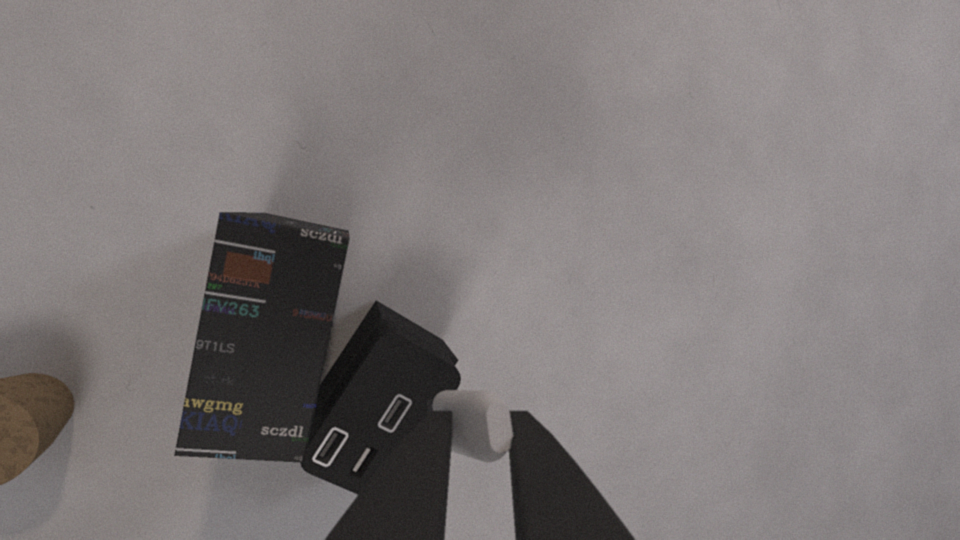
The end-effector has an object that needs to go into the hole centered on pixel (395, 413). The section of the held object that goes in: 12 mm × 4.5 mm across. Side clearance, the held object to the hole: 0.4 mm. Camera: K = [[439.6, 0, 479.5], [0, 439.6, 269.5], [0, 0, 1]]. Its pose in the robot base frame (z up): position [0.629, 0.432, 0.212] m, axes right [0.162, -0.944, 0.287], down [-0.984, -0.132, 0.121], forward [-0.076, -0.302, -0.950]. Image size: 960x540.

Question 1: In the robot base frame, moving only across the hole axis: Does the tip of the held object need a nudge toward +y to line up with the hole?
yes

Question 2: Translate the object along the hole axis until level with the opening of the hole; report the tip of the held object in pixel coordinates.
[423, 392]

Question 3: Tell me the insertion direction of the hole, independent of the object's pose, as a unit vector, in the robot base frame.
[0.00, 0.00, -1.00]

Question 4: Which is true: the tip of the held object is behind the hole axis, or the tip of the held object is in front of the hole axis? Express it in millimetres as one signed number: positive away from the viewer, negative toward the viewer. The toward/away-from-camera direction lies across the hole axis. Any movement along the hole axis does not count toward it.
-3.8

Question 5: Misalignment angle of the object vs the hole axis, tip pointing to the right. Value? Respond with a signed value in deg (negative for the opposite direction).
-15.8

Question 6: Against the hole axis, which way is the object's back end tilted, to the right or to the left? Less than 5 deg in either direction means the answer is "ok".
right

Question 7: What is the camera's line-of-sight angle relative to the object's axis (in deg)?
20.9 deg

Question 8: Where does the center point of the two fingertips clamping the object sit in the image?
[480, 420]

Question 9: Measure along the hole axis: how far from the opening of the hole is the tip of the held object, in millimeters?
22.4 mm

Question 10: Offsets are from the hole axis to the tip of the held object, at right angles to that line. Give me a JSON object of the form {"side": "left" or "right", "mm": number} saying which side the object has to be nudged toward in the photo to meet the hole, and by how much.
{"side": "left", "mm": 12.6}

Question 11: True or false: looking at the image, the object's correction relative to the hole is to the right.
False

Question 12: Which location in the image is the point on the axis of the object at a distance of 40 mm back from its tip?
[489, 425]

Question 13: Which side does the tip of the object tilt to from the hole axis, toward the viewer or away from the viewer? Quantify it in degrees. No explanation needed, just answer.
away, 17.1 deg

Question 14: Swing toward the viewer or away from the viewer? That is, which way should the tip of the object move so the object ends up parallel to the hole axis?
toward

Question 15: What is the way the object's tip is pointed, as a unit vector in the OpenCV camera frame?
[-0.44, 0.24, 0.86]

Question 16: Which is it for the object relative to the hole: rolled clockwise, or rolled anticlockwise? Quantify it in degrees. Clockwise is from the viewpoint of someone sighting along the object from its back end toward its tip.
anticlockwise, 34.7 deg

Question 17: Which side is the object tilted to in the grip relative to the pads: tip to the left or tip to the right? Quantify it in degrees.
left, 26.2 deg

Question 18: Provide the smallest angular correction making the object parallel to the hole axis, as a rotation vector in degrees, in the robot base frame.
[-7, -22, 0]

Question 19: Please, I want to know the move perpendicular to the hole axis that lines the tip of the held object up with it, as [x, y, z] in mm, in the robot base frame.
[-8.9, 9.7, 0.0]

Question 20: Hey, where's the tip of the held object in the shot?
[434, 417]

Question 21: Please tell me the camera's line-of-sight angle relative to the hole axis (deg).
25.4 deg

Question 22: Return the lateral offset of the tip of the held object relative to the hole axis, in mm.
13.2 mm
